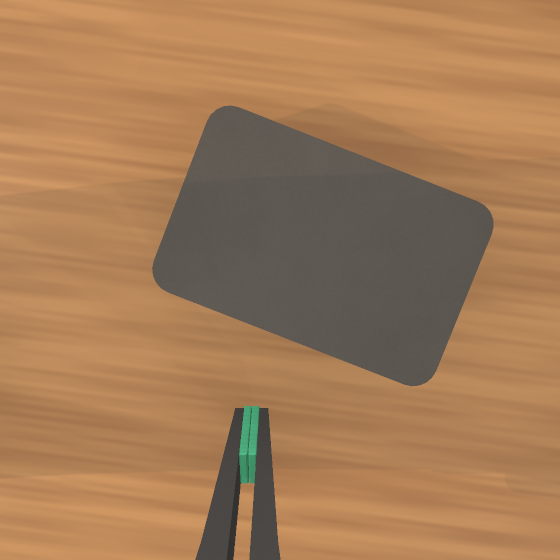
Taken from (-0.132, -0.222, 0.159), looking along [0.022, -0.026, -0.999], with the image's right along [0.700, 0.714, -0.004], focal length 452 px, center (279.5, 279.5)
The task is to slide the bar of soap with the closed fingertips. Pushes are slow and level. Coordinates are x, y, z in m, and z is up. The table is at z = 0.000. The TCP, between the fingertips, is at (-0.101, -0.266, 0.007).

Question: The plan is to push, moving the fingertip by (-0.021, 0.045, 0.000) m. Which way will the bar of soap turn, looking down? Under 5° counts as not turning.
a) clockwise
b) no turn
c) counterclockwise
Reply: b

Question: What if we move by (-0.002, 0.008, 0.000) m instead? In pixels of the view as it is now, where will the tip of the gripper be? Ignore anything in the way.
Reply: (265, 398)

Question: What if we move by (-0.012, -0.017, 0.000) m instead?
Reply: (191, 428)

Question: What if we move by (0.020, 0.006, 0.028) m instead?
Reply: (311, 488)

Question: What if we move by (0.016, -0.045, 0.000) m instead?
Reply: (192, 544)

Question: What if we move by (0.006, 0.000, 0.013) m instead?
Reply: (263, 447)
